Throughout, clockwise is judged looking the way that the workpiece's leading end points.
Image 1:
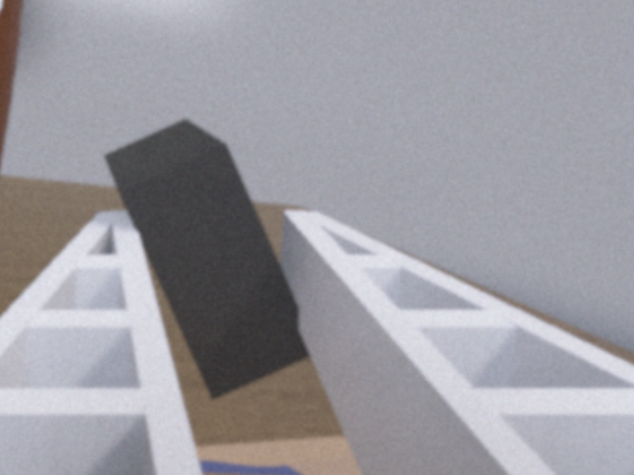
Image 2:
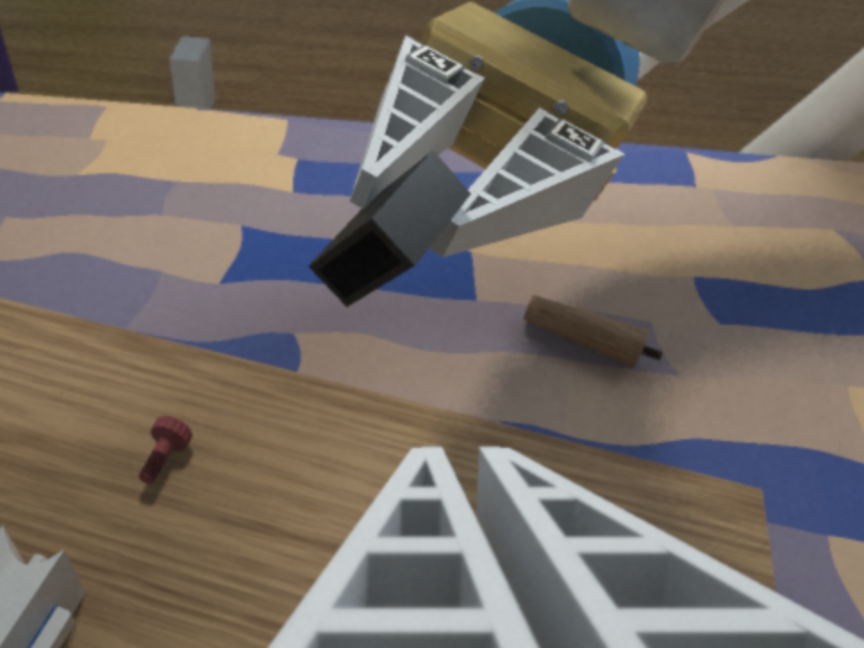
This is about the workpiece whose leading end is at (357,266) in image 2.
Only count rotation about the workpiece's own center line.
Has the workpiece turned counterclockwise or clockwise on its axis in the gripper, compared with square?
counterclockwise

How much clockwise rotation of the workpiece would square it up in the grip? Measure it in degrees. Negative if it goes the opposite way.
24
